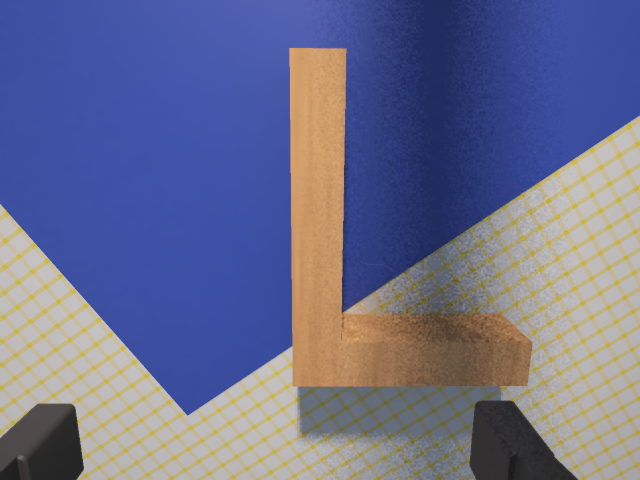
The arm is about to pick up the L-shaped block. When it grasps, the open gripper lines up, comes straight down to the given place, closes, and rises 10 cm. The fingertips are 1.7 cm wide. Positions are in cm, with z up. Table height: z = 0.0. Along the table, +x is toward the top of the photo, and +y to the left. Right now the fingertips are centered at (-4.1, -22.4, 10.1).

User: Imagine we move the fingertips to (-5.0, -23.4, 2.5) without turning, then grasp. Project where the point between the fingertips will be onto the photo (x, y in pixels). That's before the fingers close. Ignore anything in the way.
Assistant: (315, 338)

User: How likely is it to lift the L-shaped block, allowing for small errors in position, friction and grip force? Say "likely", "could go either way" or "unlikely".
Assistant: unlikely
